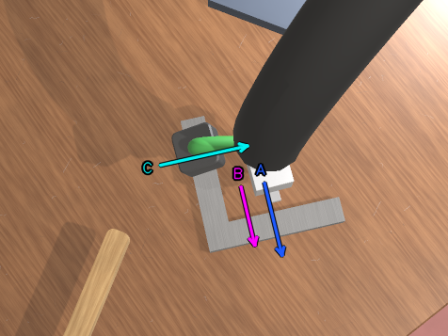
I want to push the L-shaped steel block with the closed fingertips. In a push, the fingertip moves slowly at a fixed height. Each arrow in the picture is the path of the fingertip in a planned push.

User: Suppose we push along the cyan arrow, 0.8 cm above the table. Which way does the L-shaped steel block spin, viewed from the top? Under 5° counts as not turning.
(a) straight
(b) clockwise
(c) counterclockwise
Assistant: b

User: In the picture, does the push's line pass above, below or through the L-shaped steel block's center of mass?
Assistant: Above it

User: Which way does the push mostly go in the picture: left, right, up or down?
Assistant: right

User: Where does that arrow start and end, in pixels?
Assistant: From [160, 165] to [247, 145]
